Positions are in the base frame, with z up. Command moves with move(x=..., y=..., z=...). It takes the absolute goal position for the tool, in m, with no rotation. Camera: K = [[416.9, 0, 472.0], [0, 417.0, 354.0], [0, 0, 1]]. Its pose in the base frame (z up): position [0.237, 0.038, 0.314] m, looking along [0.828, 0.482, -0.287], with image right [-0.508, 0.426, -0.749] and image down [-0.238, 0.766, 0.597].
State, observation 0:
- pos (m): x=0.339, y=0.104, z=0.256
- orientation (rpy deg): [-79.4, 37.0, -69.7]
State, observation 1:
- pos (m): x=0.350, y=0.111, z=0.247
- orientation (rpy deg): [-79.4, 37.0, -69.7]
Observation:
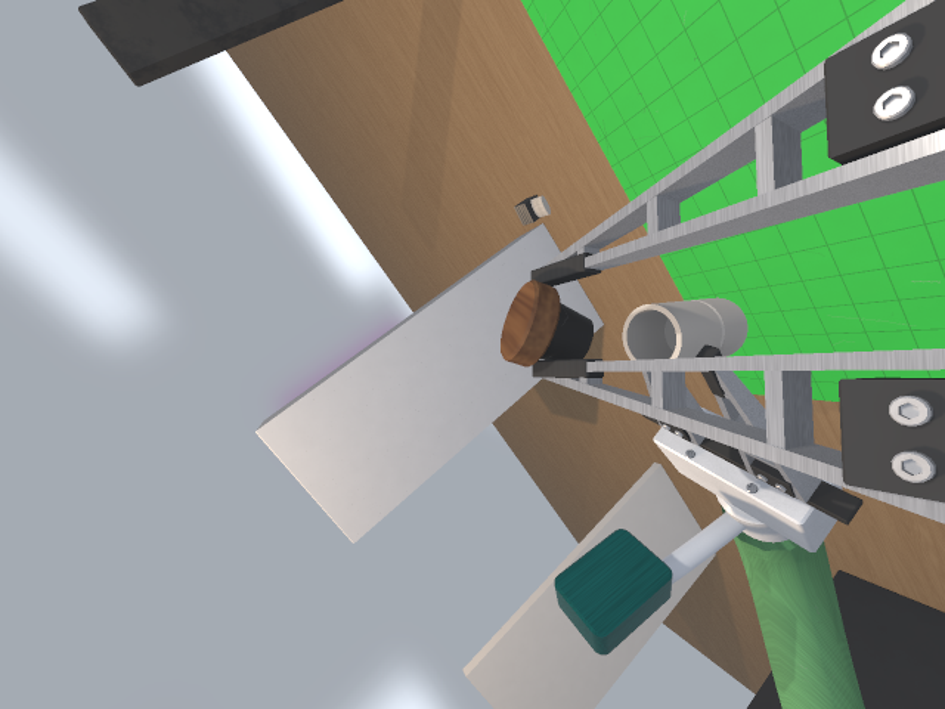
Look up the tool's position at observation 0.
x=0.339, y=0.104, z=0.256

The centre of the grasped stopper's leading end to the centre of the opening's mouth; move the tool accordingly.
move(x=0.343, y=0.126, z=0.222)

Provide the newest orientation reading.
[-79.4, 37.0, -69.7]

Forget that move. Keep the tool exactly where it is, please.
move(x=0.350, y=0.111, z=0.247)
